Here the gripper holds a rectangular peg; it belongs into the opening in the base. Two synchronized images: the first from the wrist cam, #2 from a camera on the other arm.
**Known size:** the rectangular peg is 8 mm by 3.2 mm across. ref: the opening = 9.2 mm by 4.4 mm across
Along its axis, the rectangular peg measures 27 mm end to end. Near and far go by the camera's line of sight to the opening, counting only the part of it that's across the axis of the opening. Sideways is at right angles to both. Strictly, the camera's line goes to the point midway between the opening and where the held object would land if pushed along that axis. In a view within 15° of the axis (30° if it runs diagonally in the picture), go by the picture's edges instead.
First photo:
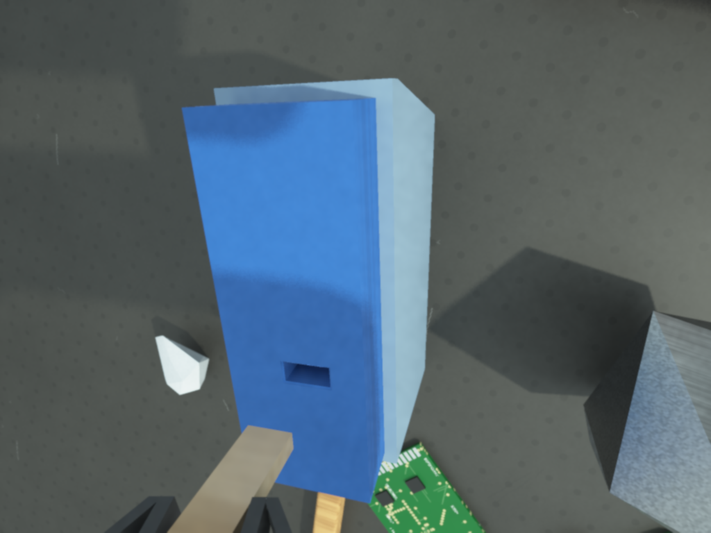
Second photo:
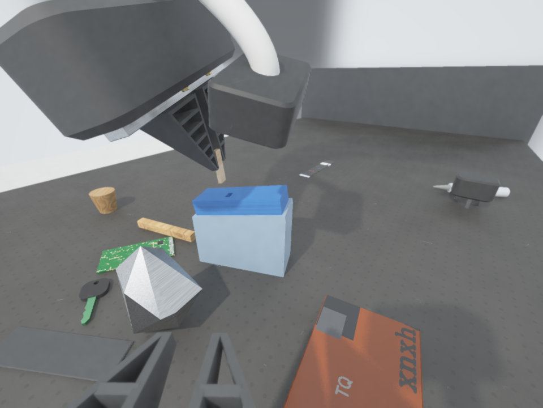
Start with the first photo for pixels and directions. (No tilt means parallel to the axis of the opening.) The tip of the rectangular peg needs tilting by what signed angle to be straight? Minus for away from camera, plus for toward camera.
+2.9°

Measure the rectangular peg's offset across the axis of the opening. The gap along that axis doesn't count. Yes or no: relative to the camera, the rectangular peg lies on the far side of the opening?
Yes

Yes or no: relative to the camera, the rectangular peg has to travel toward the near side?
Yes
